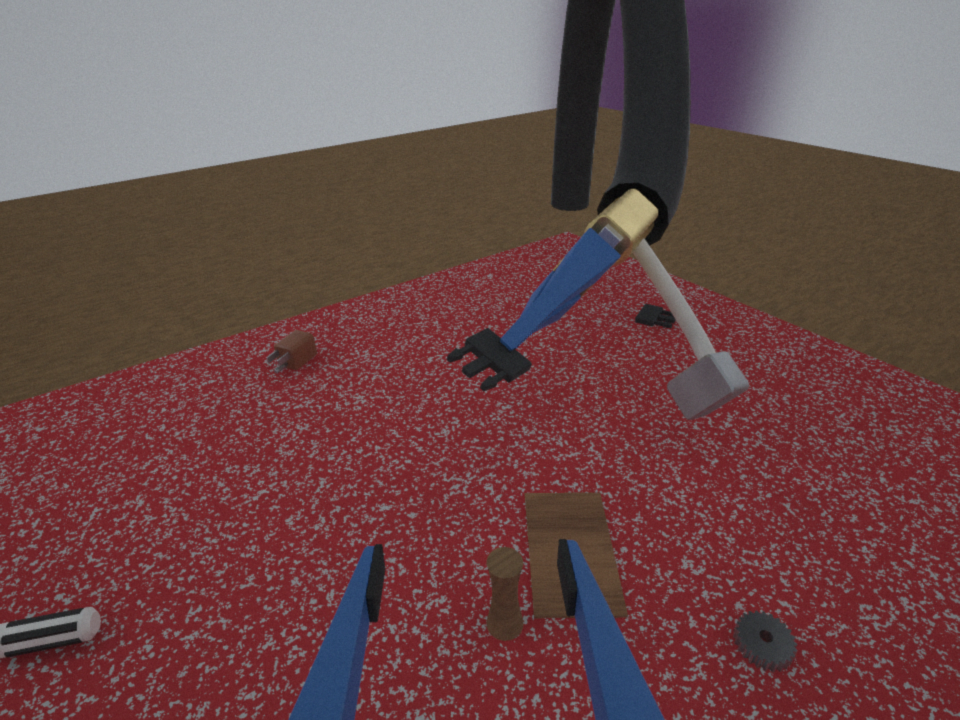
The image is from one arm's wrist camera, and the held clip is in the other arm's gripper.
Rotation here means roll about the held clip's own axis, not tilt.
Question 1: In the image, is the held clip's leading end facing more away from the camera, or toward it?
Toward
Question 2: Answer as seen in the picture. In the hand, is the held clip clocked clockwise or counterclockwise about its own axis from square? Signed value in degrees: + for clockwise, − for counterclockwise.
-17
